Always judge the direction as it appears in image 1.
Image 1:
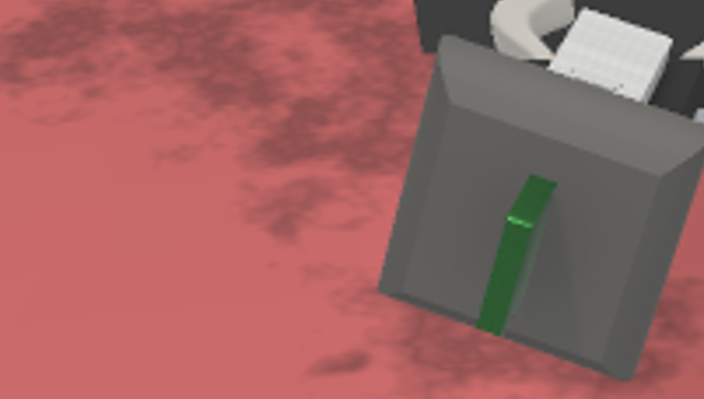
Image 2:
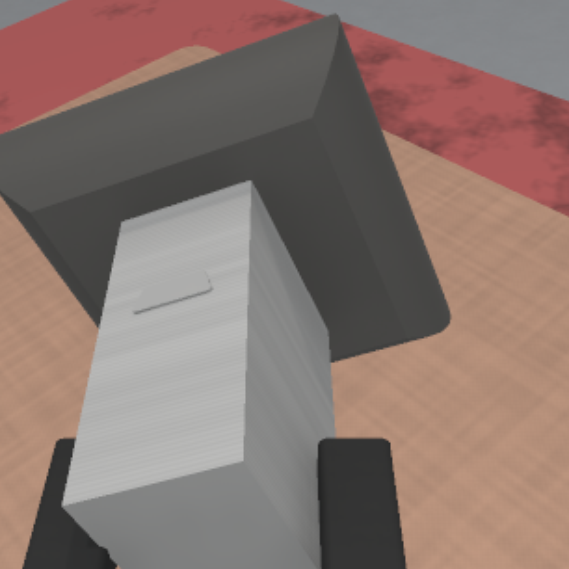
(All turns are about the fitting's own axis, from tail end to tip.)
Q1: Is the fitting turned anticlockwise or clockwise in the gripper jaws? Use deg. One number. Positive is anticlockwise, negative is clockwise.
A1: -21
